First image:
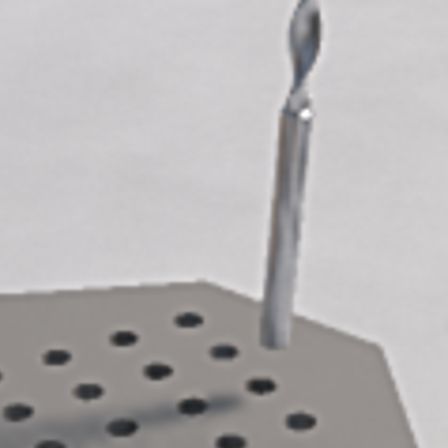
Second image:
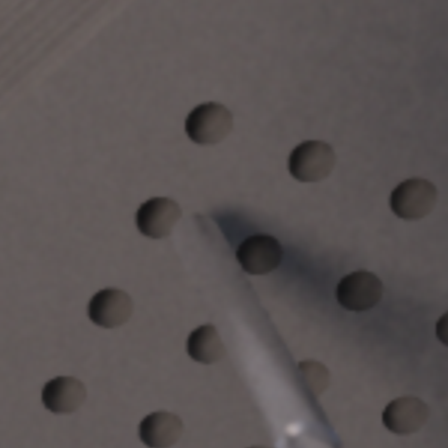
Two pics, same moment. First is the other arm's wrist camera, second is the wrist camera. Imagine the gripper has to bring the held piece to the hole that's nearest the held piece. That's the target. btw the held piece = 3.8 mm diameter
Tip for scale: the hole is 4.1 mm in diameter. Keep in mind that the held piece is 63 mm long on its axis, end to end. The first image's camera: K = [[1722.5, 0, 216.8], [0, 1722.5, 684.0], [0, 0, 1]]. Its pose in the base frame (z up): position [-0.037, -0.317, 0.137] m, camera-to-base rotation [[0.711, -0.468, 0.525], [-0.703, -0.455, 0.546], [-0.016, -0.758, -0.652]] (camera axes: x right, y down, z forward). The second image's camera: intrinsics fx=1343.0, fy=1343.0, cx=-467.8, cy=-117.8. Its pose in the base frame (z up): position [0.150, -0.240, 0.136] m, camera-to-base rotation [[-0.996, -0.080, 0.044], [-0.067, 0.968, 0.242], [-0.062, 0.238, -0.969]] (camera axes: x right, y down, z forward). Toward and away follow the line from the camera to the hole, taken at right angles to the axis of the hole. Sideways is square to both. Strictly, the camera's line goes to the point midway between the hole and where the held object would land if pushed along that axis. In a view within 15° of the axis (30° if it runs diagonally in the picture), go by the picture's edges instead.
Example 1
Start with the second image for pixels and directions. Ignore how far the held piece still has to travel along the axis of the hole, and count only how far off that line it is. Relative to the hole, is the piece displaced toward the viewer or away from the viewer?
Toward the viewer
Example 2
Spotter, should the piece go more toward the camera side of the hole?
No
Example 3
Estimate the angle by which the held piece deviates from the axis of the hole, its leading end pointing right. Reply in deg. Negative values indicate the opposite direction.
6.6
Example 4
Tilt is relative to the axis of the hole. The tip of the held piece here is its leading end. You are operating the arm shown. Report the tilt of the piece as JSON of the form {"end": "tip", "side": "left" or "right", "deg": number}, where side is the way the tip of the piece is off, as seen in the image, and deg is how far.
{"end": "tip", "side": "right", "deg": 6.6}
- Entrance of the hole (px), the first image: (260, 385)
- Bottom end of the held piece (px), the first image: (273, 344)
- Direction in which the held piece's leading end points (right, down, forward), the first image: [-0.07, 0.83, 0.56]
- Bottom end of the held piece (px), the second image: (194, 232)
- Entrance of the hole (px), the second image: (158, 217)
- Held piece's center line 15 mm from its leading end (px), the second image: (247, 332)
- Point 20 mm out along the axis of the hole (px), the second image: (263, 346)
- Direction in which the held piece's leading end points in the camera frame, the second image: [0.21, -0.24, 0.95]
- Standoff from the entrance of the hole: 7 mm
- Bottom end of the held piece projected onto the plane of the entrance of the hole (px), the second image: (162, 195)
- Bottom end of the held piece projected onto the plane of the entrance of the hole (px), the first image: (273, 392)
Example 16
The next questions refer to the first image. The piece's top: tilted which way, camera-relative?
Away from the camera.
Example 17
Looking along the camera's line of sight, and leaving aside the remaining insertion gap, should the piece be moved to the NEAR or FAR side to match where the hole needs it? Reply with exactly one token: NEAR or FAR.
FAR
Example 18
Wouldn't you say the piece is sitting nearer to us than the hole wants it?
Yes
